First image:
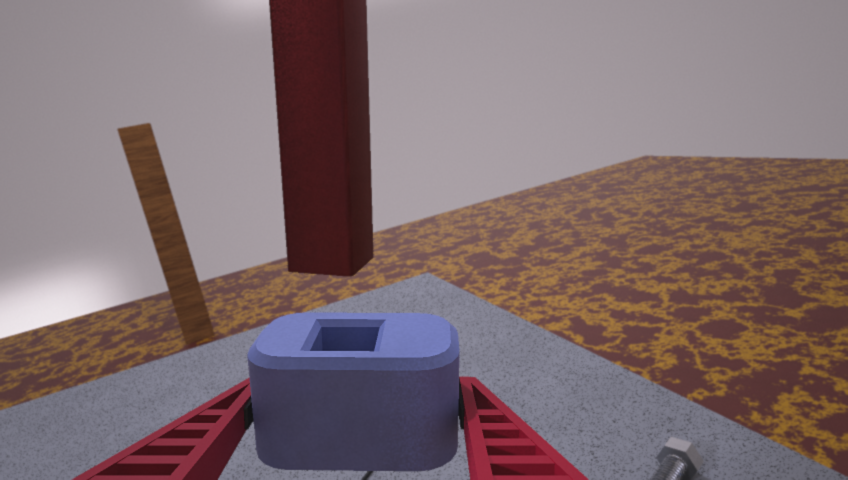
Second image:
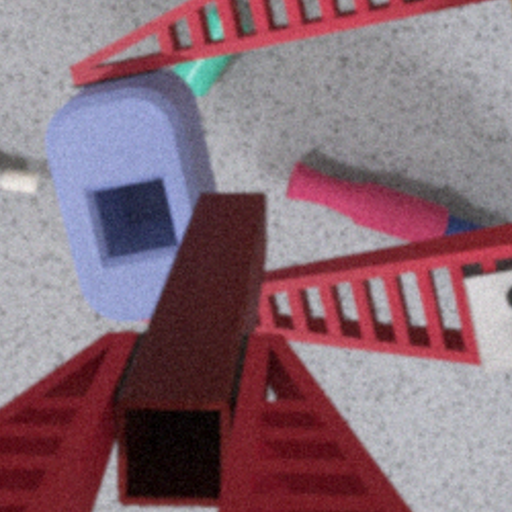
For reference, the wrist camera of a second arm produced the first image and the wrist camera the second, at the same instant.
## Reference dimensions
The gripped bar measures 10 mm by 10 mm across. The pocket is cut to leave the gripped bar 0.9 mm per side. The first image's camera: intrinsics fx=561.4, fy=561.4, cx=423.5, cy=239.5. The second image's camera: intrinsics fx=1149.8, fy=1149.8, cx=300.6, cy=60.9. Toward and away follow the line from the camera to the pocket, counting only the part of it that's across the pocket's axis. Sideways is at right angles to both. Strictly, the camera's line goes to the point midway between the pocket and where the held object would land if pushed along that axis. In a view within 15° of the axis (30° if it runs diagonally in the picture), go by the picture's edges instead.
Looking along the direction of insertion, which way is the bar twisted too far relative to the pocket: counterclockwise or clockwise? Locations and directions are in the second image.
clockwise
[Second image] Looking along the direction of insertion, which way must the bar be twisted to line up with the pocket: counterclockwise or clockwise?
counterclockwise
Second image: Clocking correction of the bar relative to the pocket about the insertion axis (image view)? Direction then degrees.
CCW 12 deg
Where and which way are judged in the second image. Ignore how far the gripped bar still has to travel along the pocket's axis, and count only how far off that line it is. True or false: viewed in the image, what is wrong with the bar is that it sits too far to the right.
True
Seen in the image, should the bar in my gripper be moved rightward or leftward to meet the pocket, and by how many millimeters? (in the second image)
Leftward, 14.2 mm
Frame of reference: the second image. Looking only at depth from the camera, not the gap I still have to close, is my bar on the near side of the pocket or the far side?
It's on the near side.
